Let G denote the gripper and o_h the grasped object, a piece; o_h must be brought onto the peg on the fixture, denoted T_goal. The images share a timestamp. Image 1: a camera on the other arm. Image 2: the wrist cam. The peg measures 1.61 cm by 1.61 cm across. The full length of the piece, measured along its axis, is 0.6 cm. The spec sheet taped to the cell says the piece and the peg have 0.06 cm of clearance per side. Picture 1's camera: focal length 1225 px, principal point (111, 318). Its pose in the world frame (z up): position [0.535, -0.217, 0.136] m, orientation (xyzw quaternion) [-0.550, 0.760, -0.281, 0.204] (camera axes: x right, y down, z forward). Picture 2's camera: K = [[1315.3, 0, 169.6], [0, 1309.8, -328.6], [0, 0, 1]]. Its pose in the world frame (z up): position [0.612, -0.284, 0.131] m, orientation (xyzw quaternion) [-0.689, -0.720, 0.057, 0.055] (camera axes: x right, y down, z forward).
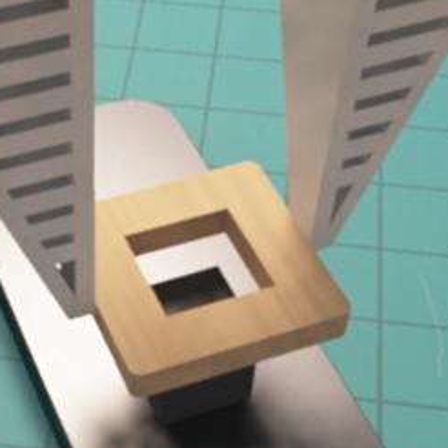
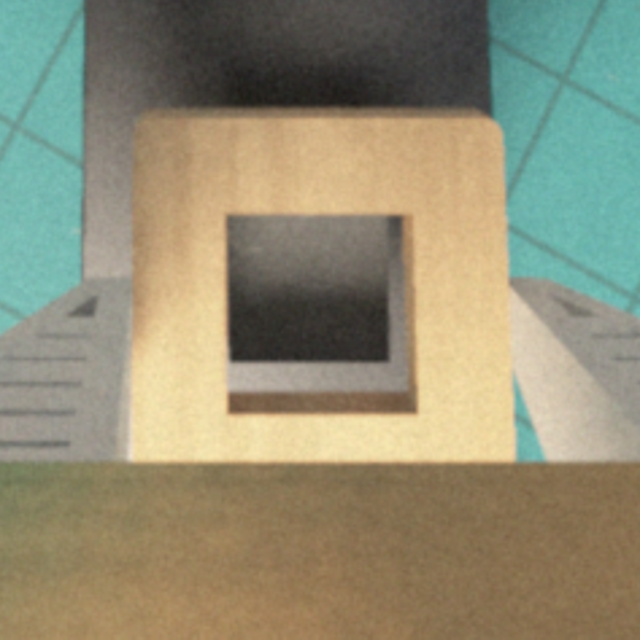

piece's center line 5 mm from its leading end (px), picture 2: (320, 311)
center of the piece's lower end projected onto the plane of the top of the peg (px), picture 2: (306, 273)
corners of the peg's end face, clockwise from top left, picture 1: (125, 290), (218, 264), (260, 335), (164, 364)
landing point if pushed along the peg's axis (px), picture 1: (194, 314)
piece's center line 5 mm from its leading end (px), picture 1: (198, 262)
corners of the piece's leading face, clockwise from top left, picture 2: (134, 107), (487, 107), (501, 489), (133, 489)
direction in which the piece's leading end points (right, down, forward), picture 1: [0.00, 0.65, 0.76]
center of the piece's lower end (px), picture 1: (196, 285)
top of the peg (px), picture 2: (308, 277)
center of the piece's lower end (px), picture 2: (314, 294)
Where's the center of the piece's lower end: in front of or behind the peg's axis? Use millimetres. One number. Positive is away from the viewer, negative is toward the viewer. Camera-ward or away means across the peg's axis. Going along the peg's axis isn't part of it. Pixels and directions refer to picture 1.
-0.3
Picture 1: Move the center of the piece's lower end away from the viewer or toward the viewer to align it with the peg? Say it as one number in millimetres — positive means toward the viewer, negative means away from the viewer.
-0.3
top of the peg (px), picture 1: (192, 313)
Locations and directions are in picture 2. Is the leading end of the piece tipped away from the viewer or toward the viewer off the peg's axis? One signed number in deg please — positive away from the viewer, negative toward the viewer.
0
